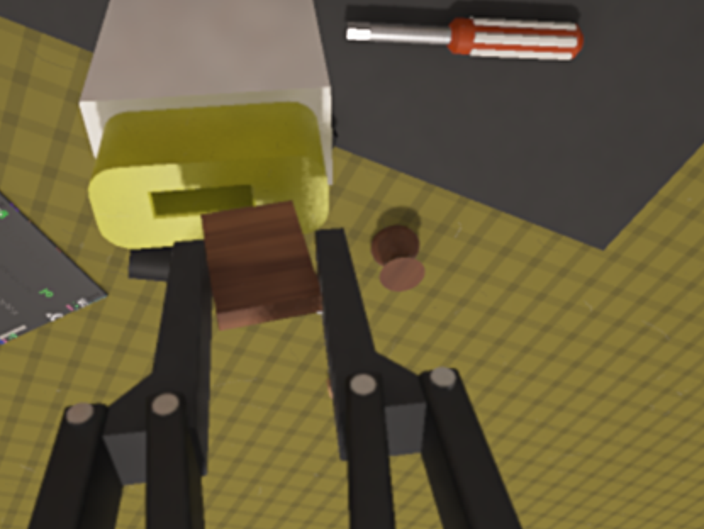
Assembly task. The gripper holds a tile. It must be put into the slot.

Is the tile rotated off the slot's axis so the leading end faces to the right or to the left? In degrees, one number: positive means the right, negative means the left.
-7.3
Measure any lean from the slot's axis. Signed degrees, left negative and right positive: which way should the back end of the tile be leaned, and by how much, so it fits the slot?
-7.3°
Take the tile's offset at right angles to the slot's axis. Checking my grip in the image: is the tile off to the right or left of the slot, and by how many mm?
Right, 11.6 mm
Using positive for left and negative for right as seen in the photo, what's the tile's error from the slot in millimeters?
-11.6 mm
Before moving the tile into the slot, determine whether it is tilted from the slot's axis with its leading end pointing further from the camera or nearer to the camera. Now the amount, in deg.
Further, 1.0°
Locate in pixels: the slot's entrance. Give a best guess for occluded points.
(203, 201)
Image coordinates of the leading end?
(247, 215)
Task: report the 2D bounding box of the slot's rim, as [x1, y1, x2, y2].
[150, 185, 254, 217]
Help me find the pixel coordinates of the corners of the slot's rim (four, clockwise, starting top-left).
(150, 193), (251, 185), (254, 209), (155, 217)
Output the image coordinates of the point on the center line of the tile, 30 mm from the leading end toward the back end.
(266, 292)
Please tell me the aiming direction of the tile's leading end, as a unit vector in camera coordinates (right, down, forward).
[-0.25, -0.65, 0.72]
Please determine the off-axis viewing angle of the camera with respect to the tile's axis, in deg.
37.9°
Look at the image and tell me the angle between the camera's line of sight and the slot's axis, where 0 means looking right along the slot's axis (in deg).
37.0°
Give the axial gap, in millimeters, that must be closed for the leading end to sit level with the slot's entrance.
5.5 mm
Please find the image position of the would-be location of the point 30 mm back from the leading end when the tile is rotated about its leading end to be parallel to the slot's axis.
(249, 295)
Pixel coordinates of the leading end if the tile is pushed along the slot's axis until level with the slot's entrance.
(247, 202)
